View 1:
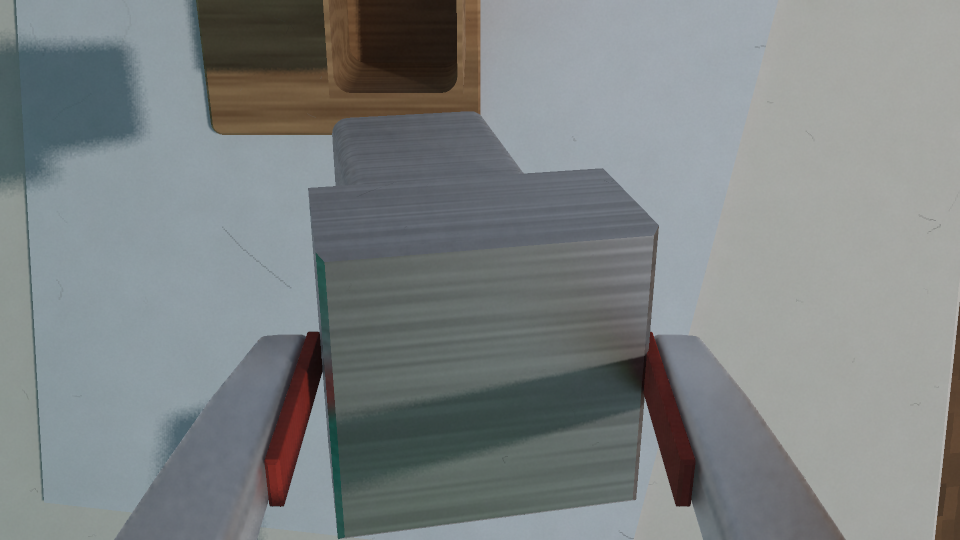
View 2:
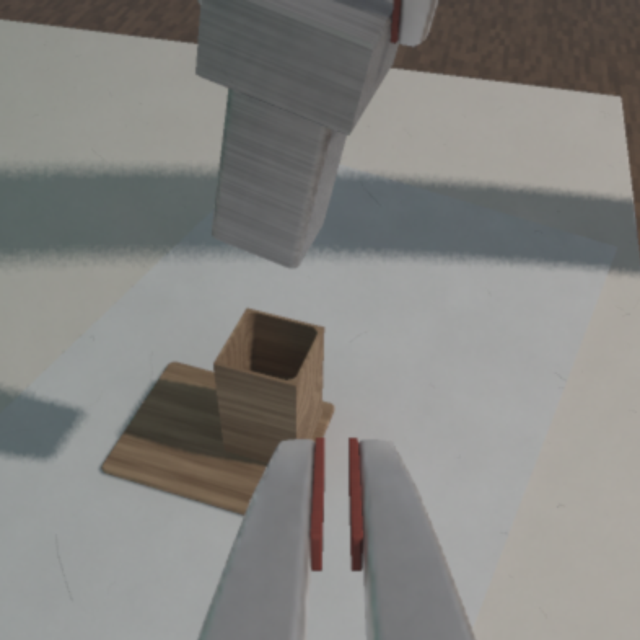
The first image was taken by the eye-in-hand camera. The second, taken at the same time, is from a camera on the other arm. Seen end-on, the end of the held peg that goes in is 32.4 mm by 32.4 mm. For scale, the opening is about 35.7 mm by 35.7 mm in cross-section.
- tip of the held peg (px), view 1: (411,187)
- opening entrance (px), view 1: (393,30)
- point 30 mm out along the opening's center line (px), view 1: (384,54)
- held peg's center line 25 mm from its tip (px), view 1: (428,231)
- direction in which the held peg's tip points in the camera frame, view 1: [-0.20, -0.41, 0.89]
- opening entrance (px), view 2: (270,344)
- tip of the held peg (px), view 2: (269,226)
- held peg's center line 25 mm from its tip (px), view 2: (281,167)
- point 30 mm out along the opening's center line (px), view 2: (267,294)
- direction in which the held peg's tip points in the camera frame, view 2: [-0.22, 0.60, 0.77]
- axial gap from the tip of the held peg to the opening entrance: 79.0 mm
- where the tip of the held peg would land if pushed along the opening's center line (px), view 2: (275,378)
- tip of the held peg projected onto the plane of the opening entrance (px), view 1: (428,93)
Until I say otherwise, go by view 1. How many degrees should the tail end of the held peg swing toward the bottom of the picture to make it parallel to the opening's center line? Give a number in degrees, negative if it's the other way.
0
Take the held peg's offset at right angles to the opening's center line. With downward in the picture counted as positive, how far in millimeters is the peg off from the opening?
+18.1 mm
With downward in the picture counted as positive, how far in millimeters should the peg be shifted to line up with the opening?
-18.1 mm
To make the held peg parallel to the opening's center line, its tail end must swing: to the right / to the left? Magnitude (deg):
11 degrees left
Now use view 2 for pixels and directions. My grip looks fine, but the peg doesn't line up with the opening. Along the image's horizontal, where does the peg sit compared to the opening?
To the right of it.
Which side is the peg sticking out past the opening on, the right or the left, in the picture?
right
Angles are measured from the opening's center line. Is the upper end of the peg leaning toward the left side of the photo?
No
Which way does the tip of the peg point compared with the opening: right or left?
Left
